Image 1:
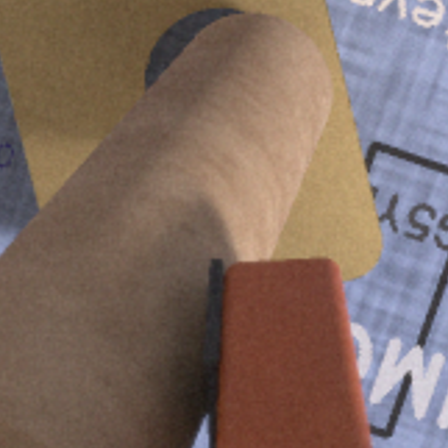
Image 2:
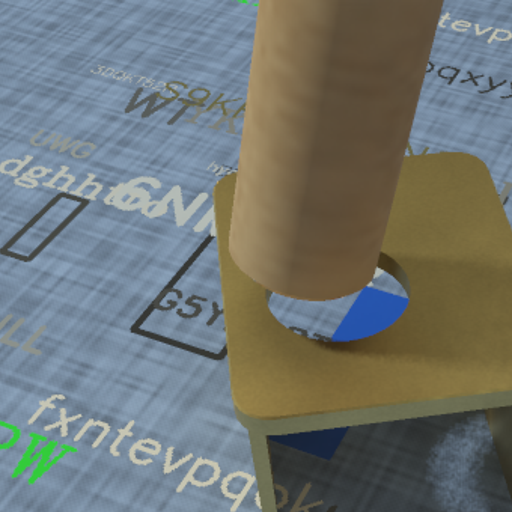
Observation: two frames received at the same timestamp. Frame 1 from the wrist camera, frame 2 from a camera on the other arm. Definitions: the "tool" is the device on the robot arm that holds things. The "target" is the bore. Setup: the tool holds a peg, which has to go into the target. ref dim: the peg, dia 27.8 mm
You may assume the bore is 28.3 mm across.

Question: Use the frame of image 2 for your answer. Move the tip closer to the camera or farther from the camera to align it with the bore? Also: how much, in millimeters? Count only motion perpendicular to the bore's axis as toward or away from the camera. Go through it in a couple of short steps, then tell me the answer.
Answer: Tip at (301, 263), bore at (338, 289)
Gap along the axis ≈ 7.2 mm
Pushed straight in, it lands at (303, 291)
Its miss has a component of 0.1 px closer to the camera
Scale that way ≈ 3.5 px/mm
Offset = 0.1 / 3.5 = 0.0 mm
So: 0.0 mm

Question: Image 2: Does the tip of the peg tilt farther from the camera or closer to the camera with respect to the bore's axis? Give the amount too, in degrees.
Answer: 7° closer

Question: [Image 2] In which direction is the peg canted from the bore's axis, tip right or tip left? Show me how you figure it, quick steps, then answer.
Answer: Tip at (301, 263)
30 mm back along its center line: (329, 114)
If it were straight, that would be at (289, 123)
The difference has a component of 40.3 px right
At about 6.03 px/mm, that's 40.3 / 6.03 = 6.7 mm
Its tail end leans asin(6.7 / 30) = 13° that way, so its tip points left
So: left

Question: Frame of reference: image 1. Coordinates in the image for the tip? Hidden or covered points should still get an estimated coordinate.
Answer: (256, 84)

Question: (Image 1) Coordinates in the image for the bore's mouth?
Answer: (220, 84)

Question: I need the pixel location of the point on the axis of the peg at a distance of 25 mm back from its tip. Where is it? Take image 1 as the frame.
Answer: (225, 135)

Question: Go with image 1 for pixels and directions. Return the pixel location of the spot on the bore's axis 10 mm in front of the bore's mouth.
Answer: (219, 93)

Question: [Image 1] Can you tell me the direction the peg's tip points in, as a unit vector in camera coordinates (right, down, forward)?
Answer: [0.21, -0.21, 0.96]

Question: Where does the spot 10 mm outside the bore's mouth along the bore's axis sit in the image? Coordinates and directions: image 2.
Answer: (336, 249)

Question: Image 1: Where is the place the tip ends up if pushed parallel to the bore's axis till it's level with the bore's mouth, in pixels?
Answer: (256, 78)
